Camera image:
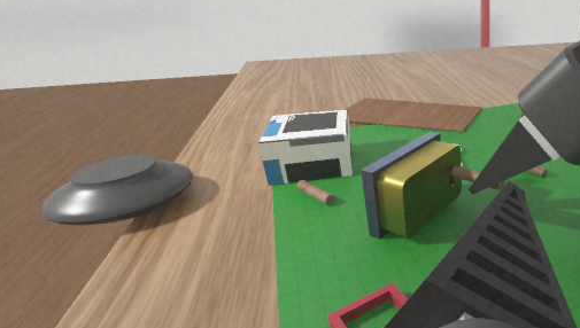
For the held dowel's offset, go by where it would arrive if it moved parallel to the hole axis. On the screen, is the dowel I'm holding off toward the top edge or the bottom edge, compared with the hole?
top

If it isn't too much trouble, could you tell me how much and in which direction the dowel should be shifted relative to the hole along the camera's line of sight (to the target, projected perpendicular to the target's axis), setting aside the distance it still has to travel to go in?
3.3 mm away from the camera

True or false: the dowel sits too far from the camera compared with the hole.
False

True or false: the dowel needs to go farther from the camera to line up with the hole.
True
